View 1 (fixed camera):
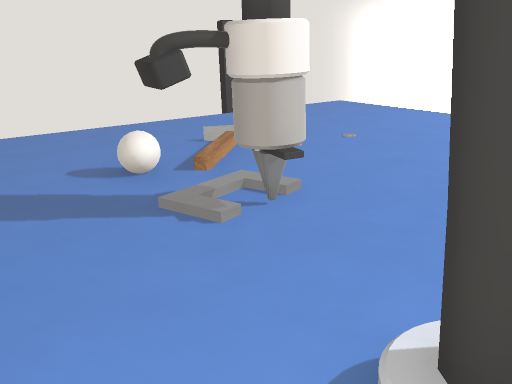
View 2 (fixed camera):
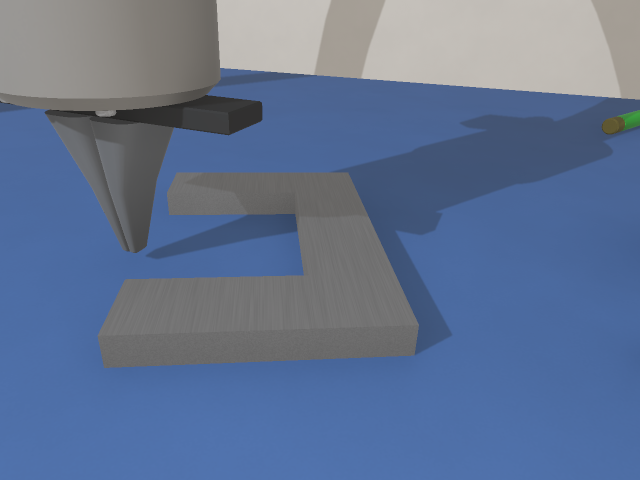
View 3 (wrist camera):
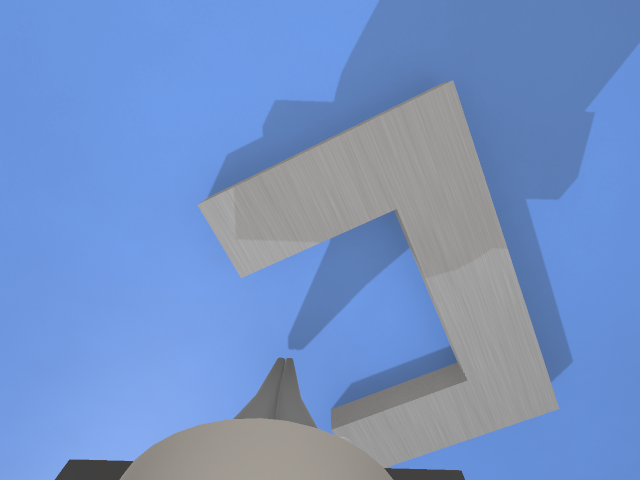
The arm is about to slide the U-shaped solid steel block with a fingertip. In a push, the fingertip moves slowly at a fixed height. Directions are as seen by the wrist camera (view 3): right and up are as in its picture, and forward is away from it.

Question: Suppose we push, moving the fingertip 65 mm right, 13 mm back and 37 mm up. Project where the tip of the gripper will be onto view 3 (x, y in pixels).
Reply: (474, 268)

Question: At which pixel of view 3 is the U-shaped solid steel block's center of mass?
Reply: (416, 300)

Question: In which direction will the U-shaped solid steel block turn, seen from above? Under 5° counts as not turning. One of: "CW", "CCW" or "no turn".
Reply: no turn

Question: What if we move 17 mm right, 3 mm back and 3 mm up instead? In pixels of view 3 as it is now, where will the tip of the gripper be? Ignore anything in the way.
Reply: (330, 357)
